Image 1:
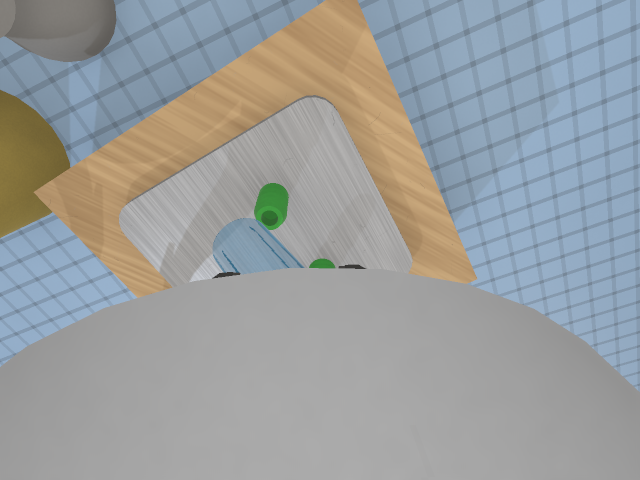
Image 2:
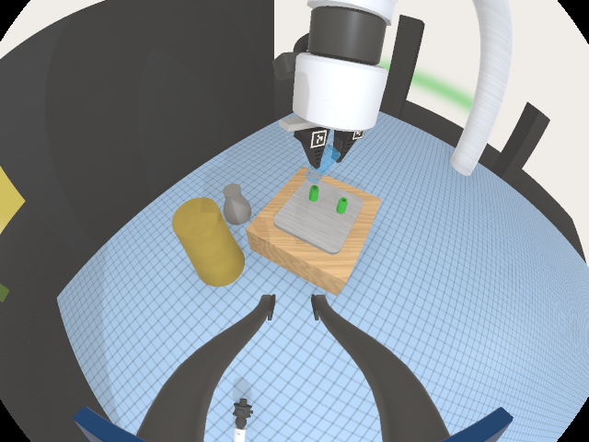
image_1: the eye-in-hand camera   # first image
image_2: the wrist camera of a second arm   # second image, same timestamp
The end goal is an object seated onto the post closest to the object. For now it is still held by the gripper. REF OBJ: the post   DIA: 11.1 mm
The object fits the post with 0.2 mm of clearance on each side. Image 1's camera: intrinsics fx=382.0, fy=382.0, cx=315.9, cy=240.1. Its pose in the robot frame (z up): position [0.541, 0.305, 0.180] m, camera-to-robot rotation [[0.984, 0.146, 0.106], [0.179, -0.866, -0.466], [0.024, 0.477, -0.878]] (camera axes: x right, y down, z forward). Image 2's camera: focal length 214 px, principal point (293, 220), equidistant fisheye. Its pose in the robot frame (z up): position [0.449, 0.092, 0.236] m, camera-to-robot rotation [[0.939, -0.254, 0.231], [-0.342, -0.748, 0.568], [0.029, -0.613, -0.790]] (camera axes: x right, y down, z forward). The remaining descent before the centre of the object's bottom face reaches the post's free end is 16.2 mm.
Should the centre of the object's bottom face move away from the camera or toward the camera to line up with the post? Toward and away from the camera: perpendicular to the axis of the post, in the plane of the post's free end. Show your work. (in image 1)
Image 1: leading end at (240, 243), post at (269, 218)
Image 2: leading end at (311, 179), post at (314, 187)
Let g be the gap along the axis, d the offset away from image 1's camera, and s the offset to the right in image 1
s ≈ -6.5 mm
In image 1 it looks 8.8 mm out along the axis: 0.43 g + 0.9 d + 0.05 s = 8.8
In image 2 it looks 8.7 mm out along the axis: 0.73 g - 0.63 d + 0.26 s = 8.7
Solving: g = 16.3 mm, d = 2.4 mm
Answer: toward
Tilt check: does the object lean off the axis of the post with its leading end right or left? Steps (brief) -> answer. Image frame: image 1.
Leading end at (240, 243)
10 mm back along its center line: (255, 262)
If it were straight, that would be at (235, 262)
The difference has a component of 20.2 px right
At about 3.8 px/mm, that's 20.2 / 3.8 = 5.3 mm
Its back end leans asin(5.3 / 10) = 32° that way, so its leading end points left
Answer: left
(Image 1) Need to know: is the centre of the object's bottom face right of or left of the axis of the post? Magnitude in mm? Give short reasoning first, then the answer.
Leading end at (240, 243), post at (269, 218)
Gap along the axis ≈ 16.2 mm
Pushed straight on, it lands at (248, 219)
Its miss has a component of 20.3 px left
Scale that way ≈ 3.12 px/mm
Offset = 20.3 / 3.12 = 6.5 mm
Answer: left, 6.5 mm
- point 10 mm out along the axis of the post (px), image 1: (266, 232)
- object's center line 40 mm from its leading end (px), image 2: (333, 150)
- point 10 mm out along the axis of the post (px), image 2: (315, 181)
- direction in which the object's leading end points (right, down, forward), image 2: [-0.53, 0.64, 0.55]
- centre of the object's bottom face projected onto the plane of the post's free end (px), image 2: (310, 189)
